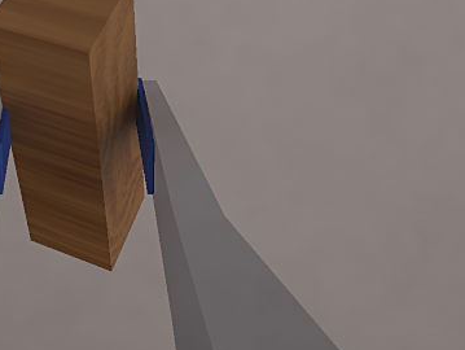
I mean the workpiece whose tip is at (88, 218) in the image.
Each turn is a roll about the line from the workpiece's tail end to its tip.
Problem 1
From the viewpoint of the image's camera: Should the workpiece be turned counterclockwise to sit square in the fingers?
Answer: Yes
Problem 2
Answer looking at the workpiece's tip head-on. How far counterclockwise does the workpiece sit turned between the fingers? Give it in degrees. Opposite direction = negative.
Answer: 25
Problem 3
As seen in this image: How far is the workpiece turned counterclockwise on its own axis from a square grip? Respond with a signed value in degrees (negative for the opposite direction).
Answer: -25
